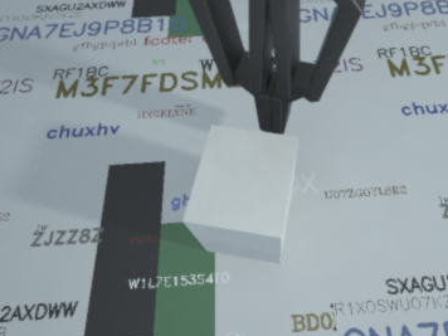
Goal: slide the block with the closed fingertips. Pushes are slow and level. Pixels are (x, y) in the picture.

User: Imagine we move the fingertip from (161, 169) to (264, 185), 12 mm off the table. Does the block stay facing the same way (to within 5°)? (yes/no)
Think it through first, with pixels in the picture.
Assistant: In the picture, it goes mostly right.
The center of mass is at (248, 199). Projected to the push's height, it's at (250, 210).
The push's line passes above the center of mass.
Pushing right, above the center of mass, turns it clockwise.
Answer: no
